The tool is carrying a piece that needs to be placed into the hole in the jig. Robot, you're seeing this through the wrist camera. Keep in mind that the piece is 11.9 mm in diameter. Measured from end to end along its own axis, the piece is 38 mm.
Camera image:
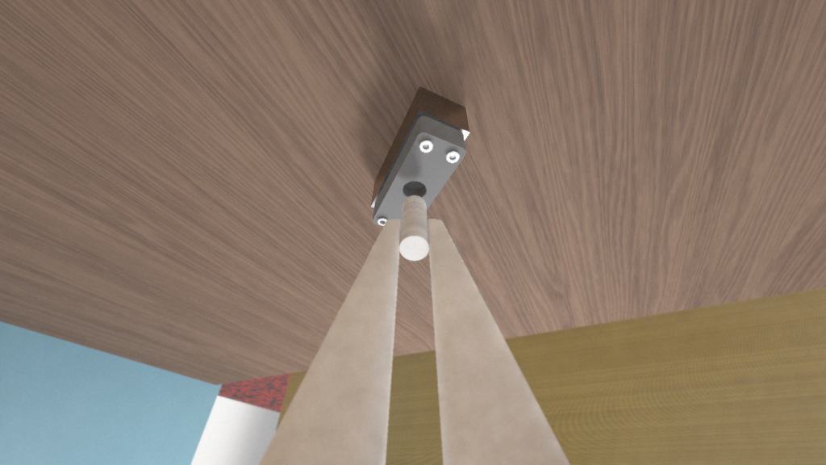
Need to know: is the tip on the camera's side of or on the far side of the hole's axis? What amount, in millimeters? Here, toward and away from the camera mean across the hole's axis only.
0.1 mm to the camera's side
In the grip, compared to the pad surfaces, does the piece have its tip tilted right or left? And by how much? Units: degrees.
0°
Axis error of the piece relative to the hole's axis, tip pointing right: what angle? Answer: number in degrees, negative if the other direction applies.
-1
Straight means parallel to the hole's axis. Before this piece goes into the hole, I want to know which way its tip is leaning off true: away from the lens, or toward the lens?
Away from the lens
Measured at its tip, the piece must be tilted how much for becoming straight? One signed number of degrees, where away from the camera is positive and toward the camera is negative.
-19°
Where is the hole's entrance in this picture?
[414, 190]
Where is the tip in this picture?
[414, 206]
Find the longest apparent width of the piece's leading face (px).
24
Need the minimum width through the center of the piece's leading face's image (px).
21
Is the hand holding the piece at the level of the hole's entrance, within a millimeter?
no
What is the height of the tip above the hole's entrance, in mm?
11.8
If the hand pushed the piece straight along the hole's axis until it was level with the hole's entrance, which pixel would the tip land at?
[414, 190]
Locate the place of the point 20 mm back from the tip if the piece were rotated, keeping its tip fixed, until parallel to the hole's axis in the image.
[413, 236]
